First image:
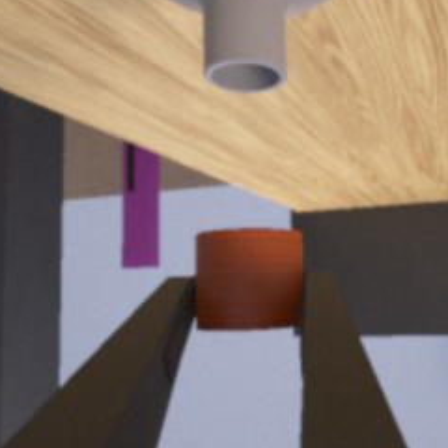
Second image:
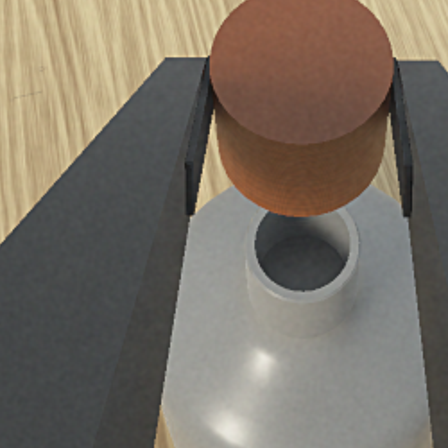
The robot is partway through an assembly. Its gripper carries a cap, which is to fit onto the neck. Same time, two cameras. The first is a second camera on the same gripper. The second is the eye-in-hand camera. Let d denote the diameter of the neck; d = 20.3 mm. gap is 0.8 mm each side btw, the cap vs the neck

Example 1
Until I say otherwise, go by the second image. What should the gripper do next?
It's lined up and straight, so slide it straight on.
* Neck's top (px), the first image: [245, 78]
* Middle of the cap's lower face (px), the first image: [249, 234]
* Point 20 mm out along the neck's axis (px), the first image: [247, 158]
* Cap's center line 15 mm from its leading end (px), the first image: [250, 298]
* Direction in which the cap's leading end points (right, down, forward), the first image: [-0.03, -0.99, 0.10]
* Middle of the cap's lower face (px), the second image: [301, 137]
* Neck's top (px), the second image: [302, 243]
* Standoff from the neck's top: 38.3 mm
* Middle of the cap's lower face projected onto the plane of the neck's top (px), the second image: [301, 244]
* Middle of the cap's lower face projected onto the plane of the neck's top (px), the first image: [246, 77]
